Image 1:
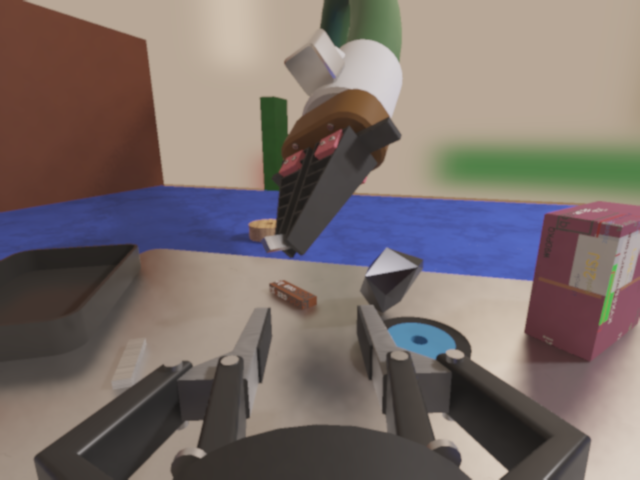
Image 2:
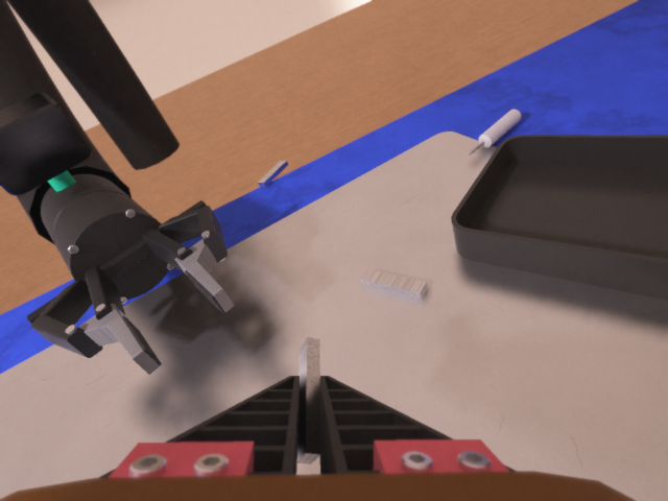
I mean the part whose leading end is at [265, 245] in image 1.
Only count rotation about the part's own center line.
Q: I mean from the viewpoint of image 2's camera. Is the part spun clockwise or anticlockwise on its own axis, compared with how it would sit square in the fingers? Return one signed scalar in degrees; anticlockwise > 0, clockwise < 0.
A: -18
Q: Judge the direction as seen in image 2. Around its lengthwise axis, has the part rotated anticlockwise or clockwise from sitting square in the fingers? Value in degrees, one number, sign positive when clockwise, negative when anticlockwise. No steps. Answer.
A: 18
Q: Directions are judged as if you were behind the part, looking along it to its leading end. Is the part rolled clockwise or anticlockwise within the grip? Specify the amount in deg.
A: 18 degrees clockwise
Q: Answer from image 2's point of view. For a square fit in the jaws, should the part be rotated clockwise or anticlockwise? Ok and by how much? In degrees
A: 18 degrees anticlockwise
